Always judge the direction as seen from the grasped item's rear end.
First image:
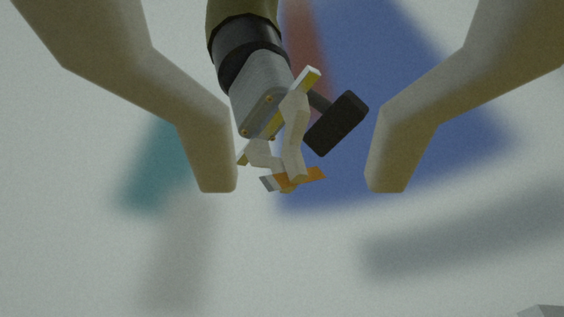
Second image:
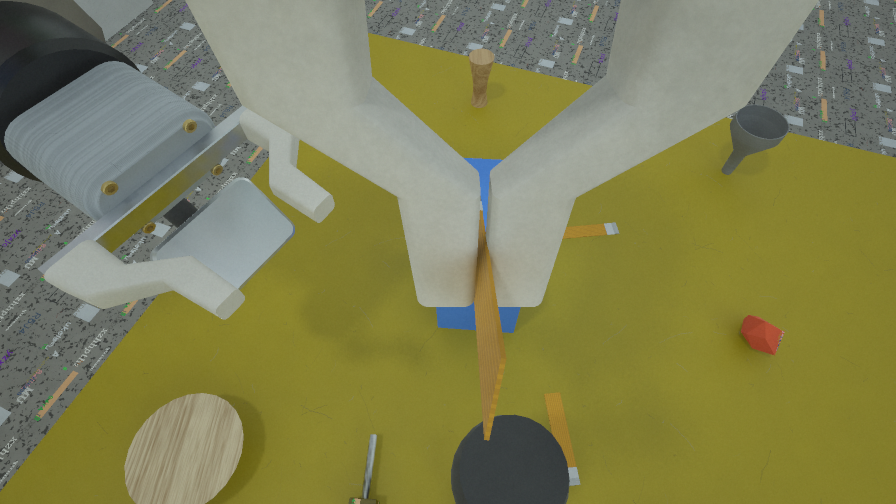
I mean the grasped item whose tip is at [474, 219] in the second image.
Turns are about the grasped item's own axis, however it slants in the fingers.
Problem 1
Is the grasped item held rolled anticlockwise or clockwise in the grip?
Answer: Clockwise
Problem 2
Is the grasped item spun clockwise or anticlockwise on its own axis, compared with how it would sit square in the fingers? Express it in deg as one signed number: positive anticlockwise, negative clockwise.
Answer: -7
